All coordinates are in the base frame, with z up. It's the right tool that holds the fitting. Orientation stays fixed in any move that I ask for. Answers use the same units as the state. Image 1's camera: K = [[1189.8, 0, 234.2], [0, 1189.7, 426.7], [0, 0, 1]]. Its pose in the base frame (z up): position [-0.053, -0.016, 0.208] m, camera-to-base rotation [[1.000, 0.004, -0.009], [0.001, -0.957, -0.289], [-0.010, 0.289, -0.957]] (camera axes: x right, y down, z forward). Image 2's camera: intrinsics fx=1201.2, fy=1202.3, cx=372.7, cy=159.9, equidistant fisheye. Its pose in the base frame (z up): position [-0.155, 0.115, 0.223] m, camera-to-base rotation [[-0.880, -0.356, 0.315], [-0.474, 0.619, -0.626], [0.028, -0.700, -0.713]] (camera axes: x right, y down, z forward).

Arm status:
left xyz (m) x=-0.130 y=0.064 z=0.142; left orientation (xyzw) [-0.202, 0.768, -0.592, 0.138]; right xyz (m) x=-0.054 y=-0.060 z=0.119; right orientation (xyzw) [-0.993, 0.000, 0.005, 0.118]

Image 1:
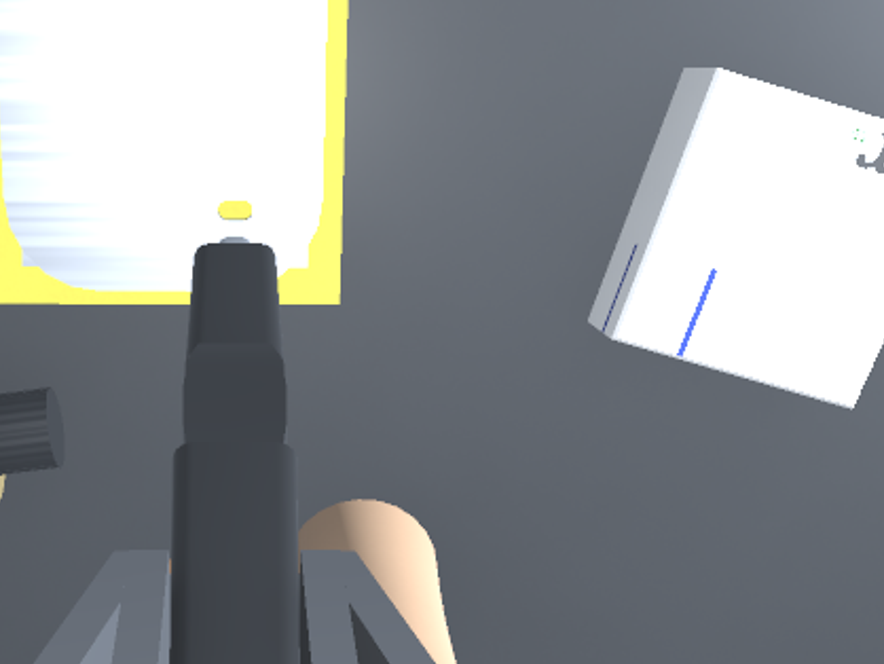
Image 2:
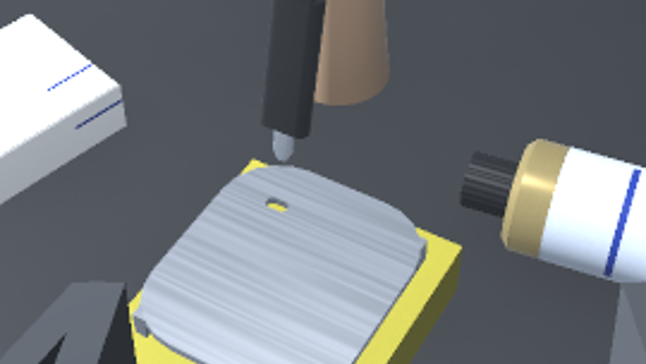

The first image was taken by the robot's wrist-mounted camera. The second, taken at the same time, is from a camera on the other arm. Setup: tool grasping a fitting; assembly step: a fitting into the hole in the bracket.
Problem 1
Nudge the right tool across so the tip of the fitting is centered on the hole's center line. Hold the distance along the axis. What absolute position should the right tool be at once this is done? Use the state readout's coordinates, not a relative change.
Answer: x=-0.054 y=-0.057 z=0.119
